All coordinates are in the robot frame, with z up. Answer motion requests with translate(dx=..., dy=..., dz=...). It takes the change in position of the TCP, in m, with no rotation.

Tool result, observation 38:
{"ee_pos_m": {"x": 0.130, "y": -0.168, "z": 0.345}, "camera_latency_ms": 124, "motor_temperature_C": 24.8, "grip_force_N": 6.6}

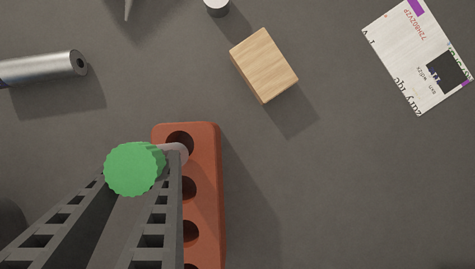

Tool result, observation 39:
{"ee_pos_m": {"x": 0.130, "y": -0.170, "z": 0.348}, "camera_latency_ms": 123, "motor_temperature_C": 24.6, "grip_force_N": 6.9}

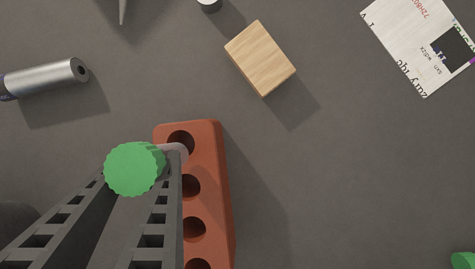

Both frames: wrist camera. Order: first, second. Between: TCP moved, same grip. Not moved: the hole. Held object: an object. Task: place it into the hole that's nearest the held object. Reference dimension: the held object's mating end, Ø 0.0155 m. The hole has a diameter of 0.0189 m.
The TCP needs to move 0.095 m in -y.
translate(dx=0.000, dy=-0.095, dz=0.000)

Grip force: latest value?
6.9 N
